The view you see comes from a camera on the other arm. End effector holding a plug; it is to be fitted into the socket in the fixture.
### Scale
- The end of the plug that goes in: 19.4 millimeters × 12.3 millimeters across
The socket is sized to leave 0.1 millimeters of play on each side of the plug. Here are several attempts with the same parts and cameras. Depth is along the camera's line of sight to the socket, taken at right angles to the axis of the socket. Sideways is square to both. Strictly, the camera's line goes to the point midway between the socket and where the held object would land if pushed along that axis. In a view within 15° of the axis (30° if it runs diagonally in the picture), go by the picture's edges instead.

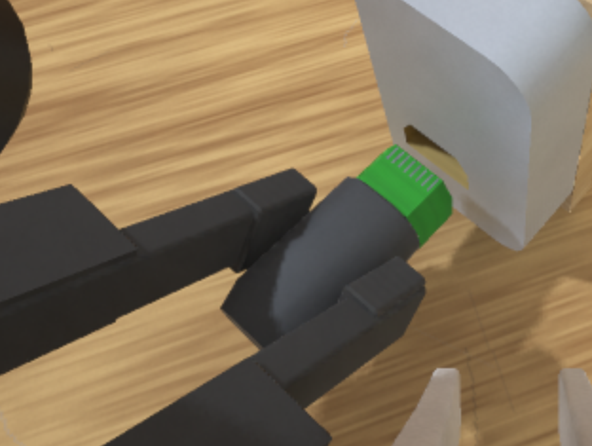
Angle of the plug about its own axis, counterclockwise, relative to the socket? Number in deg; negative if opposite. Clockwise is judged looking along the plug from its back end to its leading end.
-1.5
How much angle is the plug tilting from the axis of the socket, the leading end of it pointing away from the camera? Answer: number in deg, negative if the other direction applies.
3.6

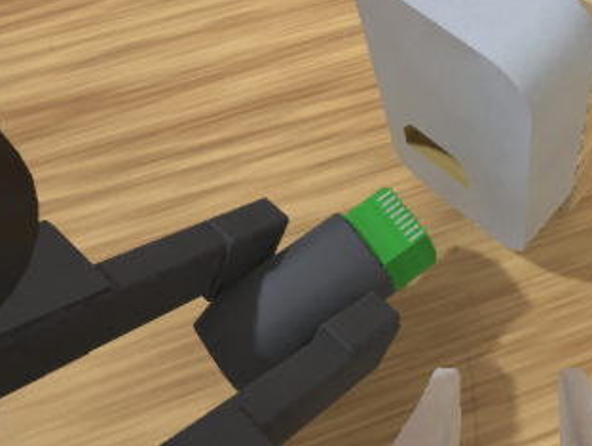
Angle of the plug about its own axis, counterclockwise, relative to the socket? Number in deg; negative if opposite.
-3.3
